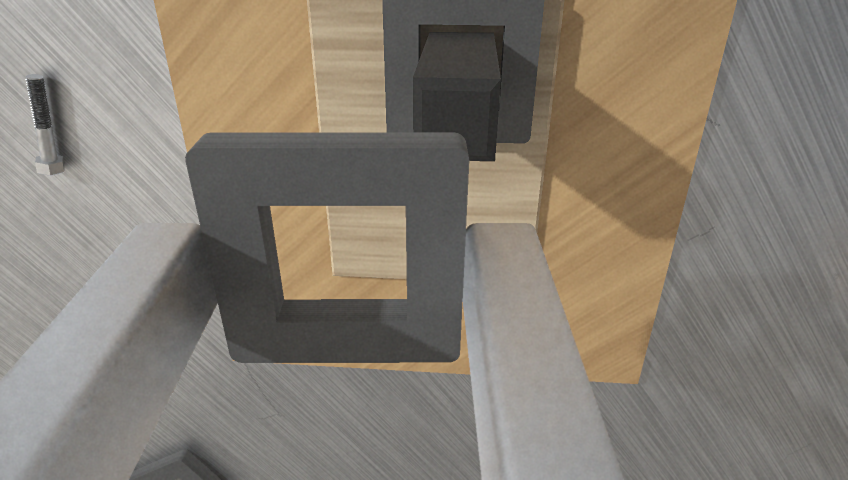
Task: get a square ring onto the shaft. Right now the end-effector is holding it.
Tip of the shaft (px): [455, 123]
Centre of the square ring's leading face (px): [341, 246]
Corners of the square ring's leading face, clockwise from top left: [197, 131], [466, 131], [457, 338], [241, 338]
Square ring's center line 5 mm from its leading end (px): [338, 262]
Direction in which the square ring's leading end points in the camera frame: [0.00, -0.52, 0.86]
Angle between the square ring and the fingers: 0 degrees
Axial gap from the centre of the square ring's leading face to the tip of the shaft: 28.7 mm
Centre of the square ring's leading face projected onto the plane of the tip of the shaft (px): [368, 179]
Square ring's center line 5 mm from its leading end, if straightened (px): [335, 261]
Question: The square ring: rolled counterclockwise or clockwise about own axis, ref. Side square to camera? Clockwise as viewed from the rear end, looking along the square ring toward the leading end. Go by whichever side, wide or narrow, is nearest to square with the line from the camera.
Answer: Counterclockwise
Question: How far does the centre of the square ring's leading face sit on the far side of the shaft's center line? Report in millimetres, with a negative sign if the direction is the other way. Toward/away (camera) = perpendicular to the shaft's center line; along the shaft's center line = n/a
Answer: +17.4
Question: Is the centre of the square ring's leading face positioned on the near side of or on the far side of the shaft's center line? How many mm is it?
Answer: Far side, 17.4 mm
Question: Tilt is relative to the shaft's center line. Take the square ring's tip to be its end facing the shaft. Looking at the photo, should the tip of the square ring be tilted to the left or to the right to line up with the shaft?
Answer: To the right.
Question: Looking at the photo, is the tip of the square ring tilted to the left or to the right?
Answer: To the left.
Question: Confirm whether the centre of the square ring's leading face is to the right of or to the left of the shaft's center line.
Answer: Left
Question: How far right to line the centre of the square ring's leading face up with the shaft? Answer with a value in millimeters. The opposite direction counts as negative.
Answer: +14.7
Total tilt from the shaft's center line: 5 degrees
